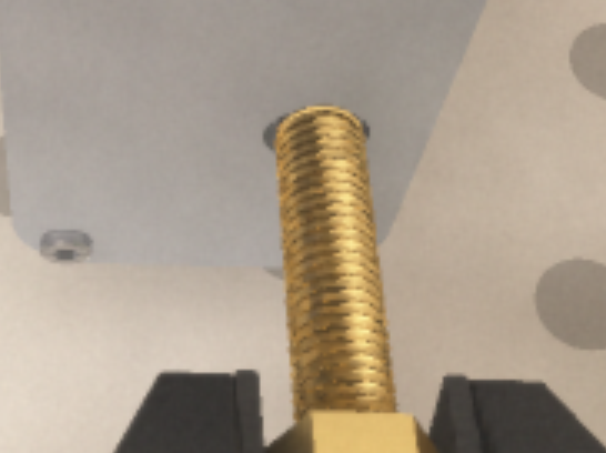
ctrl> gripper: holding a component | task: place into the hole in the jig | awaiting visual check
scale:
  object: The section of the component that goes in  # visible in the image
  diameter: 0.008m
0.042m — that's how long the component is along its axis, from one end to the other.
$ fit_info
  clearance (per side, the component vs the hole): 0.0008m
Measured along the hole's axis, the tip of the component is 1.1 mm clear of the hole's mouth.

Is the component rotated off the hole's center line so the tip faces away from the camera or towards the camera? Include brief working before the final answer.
If it were straight, the component would be seen about 61° from end-on
It's seen about 45° from end-on
Its back end leans 61 - 45 = 16° towards the camera, so its tip points away from the camera
Answer: away
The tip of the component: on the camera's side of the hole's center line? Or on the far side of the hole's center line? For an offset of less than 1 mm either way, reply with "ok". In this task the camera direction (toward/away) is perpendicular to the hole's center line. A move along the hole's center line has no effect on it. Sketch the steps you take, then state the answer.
Tip at (319, 134), hole at (316, 135)
Gap along the axis ≈ 1.1 mm
Pushed straight in, it lands at (318, 123)
Its miss has a component of 11.6 px towards the camera
Scale that way ≈ 5.53 px/mm
Offset = 11.6 / 5.53 = 2.1 mm
Answer: camera's side
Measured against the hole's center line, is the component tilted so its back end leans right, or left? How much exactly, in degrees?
2° right
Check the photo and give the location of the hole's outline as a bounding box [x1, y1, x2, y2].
[262, 108, 369, 160]
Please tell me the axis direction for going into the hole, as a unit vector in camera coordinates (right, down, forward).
[0.03, -0.91, 0.42]
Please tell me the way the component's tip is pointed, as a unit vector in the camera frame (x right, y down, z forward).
[0.04, -0.76, 0.65]
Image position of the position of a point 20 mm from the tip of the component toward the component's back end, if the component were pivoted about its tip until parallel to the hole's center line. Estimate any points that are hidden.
(328, 343)
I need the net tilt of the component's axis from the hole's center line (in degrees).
16
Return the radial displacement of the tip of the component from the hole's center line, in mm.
2.1
